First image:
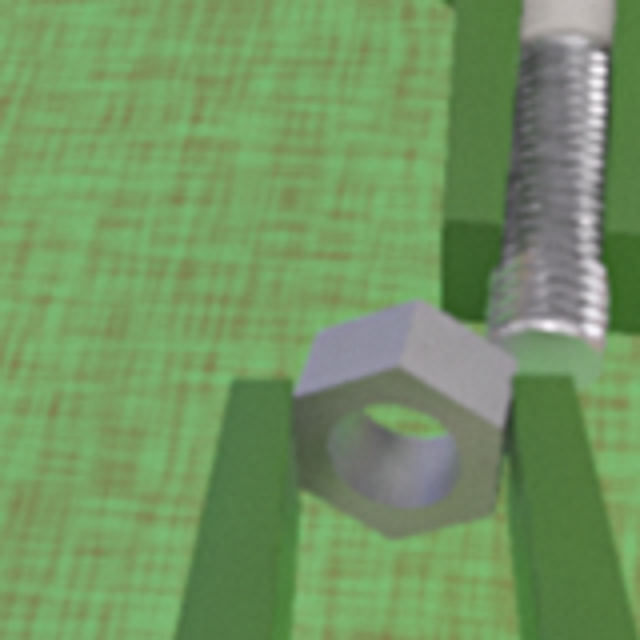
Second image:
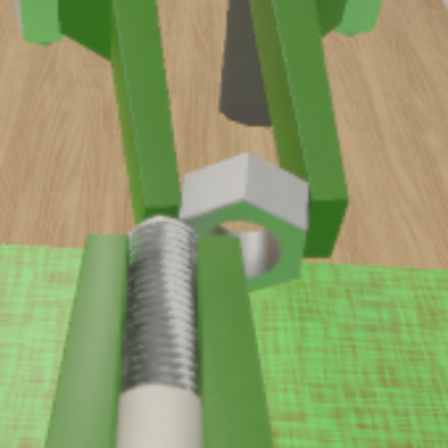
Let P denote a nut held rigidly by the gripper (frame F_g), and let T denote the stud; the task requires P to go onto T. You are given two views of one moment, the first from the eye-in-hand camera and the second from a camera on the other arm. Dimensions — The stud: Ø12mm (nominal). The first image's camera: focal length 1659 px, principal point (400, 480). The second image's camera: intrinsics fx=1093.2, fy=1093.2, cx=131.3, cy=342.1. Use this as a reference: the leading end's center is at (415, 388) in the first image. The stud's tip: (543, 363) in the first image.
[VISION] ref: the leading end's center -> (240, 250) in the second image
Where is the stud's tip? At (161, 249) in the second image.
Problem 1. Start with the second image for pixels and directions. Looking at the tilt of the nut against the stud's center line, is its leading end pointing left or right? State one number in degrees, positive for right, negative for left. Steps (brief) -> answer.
Leading end at (240, 250)
10 mm back along its center line: (244, 205)
If it were straight, that would be at (237, 216)
The difference has a component of 6.6 px right
At about 6.24 px/mm, that's 6.6 / 6.24 = 1.1 mm
Its back end leans asin(1.1 / 10) = 6° that way, so its leading end points left
=> -6
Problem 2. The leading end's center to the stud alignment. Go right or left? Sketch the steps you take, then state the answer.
Leading end at (240, 250), stud at (161, 249)
Gap along the axis ≈ 2.8 mm
Pushed straight on, it lands at (241, 260)
Its miss has a component of 78.8 px right
Scale that way ≈ 6.59 px/mm
Offset = 78.8 / 6.59 = 12.0 mm
=> left
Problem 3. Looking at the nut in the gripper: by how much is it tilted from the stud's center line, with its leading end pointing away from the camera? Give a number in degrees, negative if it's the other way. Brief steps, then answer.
Leading end at (240, 250)
10 mm back along its center line: (244, 205)
If it were straight, that would be at (237, 216)
The difference has a component of 12.1 px toward the camera
At about 5.36 px/mm, that's 12.1 / 5.36 = 2.3 mm
Its back end leans asin(2.3 / 10) = 13° that way, so its leading end points away from the camera
=> 13
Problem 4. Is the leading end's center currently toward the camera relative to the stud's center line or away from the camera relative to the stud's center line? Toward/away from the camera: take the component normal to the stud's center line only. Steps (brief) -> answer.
The second image: leading end at (240, 250), stud at (161, 249)
The first image: leading end at (415, 388), stud at (543, 363)
Let g be the gap along the axis, d the offset away from the second image's camera, and s the offset to the right in the second image
s ≈ 12.0 mm
In the second image it looks 0.0 mm out along the axis: 0.54 g - 0.84 d + 0.06 s = 0.0
In the first image it looks 3.2 mm out along the axis: 0.79 g + 0.61 d - 0.05 s = 3.2
Solving: g = 2.8 mm, d = 2.6 mm
=> away
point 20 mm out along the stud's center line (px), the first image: (531, 540)
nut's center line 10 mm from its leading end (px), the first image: (395, 456)
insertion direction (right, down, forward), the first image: [0.10, -0.83, 0.54]
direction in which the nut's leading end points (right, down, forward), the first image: [0.19, -0.67, 0.72]
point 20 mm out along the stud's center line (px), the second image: (163, 183)
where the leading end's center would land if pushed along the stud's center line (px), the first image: (418, 365)
